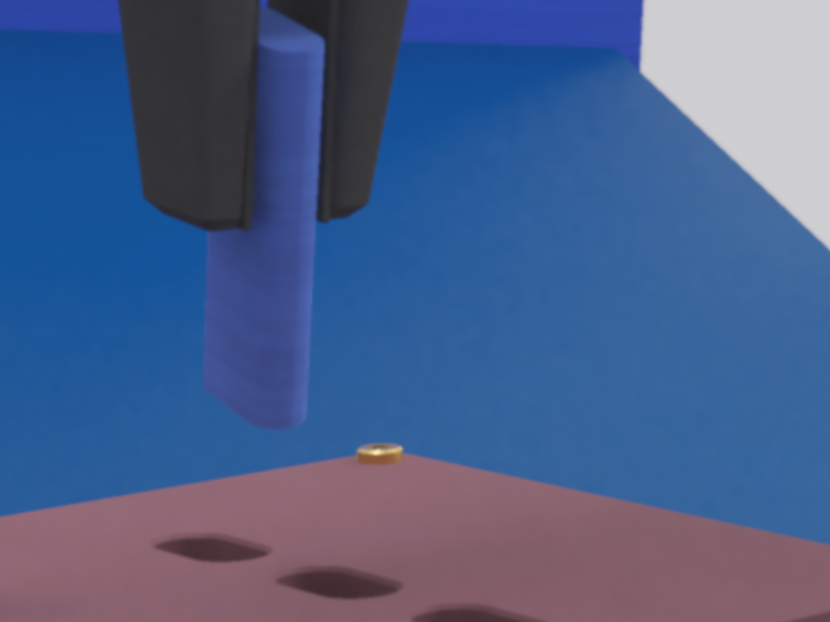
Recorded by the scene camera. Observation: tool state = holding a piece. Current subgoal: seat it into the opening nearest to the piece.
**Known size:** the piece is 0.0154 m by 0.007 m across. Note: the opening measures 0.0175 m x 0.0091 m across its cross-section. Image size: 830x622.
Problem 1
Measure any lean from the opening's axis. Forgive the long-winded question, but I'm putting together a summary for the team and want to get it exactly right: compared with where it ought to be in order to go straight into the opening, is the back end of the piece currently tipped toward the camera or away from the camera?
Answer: Toward

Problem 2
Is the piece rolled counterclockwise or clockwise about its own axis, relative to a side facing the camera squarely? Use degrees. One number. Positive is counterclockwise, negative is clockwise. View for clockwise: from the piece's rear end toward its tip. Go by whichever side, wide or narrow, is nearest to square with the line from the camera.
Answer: 33

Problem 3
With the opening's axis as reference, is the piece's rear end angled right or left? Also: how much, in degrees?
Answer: 4° right

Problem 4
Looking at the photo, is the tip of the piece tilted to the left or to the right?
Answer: To the left.

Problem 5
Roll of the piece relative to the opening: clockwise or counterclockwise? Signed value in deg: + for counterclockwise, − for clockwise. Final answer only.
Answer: -2

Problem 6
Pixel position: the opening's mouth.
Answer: [336, 581]

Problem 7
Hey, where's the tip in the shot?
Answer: [254, 400]

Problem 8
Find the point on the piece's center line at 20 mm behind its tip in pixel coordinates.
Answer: [260, 237]

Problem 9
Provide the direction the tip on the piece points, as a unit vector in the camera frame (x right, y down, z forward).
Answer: [-0.09, 0.91, 0.40]

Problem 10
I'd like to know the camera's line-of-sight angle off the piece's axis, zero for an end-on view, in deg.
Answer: 63

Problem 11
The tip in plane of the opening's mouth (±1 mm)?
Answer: no

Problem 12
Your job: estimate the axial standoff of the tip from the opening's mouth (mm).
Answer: 21.0

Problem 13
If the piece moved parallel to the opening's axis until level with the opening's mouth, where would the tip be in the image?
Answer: [260, 583]
